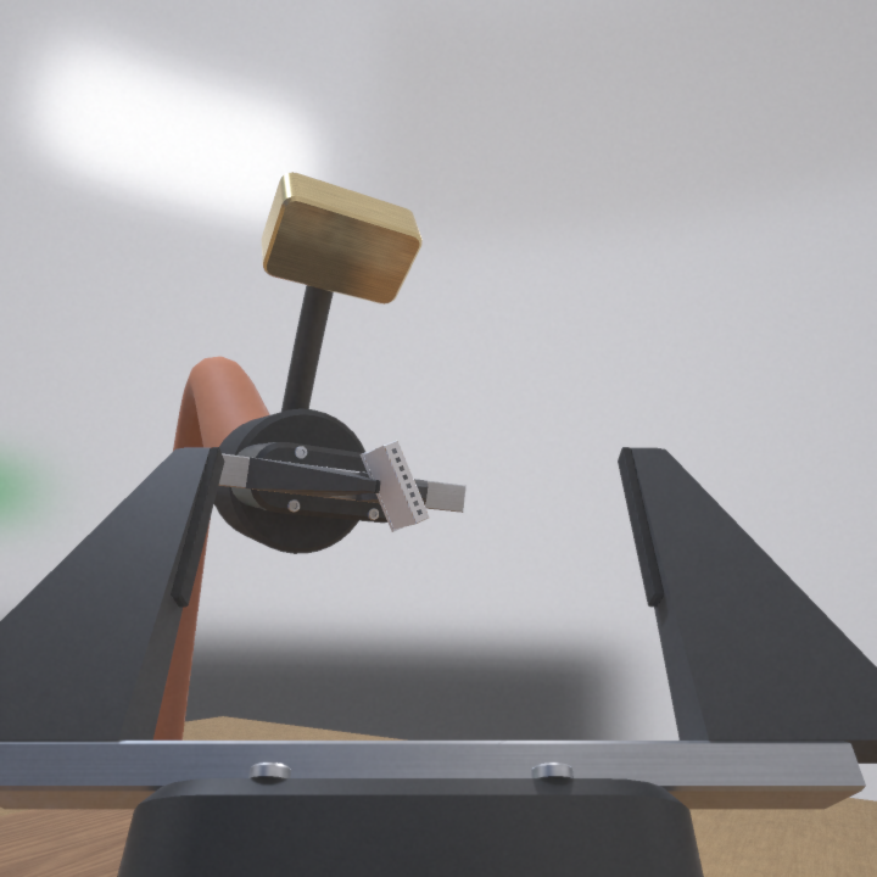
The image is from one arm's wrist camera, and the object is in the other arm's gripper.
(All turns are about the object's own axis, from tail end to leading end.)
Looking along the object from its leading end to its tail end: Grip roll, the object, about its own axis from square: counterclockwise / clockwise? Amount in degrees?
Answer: Counterclockwise, 28°
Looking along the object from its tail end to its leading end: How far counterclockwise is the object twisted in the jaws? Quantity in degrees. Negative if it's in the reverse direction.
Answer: -28
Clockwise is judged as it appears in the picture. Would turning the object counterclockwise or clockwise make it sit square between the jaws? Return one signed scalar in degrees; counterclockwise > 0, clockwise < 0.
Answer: -28
